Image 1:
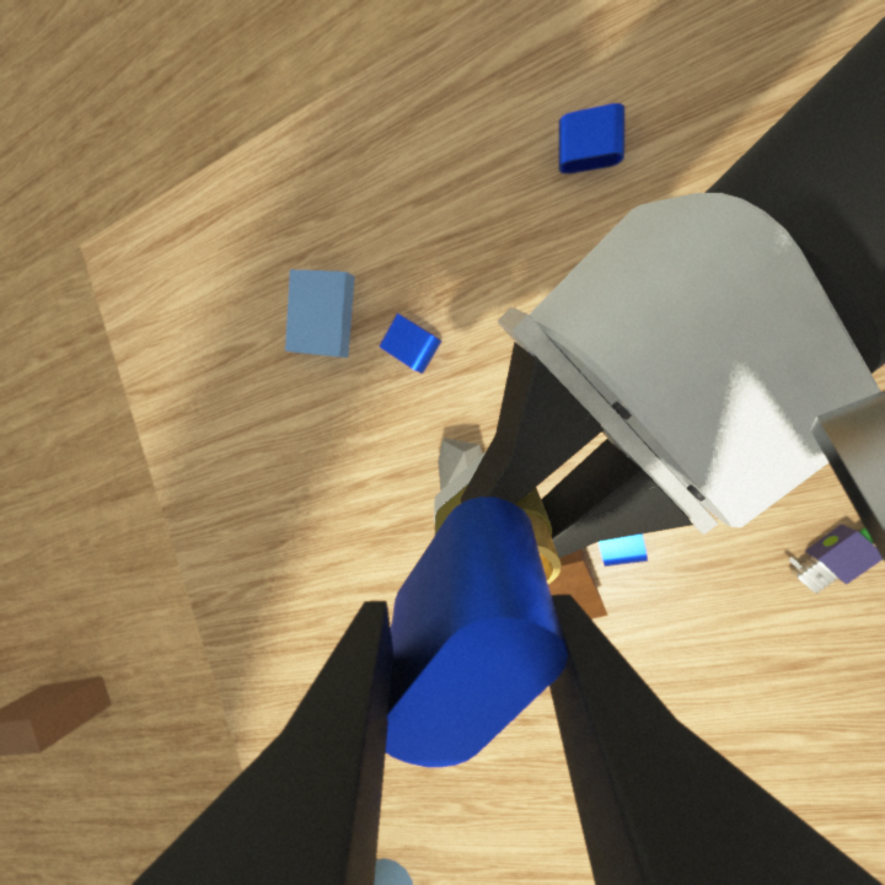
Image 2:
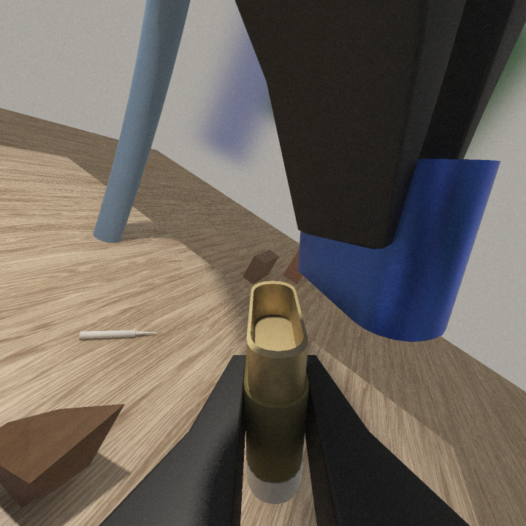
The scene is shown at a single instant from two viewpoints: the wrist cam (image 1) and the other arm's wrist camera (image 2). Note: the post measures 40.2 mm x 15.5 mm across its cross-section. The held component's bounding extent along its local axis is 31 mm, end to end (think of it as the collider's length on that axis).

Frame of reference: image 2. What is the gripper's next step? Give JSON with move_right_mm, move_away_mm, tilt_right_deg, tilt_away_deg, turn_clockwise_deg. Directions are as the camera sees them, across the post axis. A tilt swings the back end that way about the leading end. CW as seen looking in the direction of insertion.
{"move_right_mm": -21.7, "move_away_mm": 0.6, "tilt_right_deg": -1, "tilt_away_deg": -1, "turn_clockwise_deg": 17}
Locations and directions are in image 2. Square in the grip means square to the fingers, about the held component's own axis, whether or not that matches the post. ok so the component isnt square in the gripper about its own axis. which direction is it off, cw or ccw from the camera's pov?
cw
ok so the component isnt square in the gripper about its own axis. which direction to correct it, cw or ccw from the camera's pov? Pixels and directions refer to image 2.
ccw
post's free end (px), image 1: [497, 592]
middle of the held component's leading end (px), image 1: [459, 569]
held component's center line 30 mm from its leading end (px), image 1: [464, 694]
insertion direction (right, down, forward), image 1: [-0.02, -0.47, 0.89]
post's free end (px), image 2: [275, 310]
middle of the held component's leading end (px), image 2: [355, 289]
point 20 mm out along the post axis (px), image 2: [276, 246]
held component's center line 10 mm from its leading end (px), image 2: [361, 253]
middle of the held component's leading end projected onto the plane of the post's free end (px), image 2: [350, 320]
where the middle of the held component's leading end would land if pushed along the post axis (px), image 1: [457, 541]
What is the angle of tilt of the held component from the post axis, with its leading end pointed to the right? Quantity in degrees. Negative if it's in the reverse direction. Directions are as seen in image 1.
+1
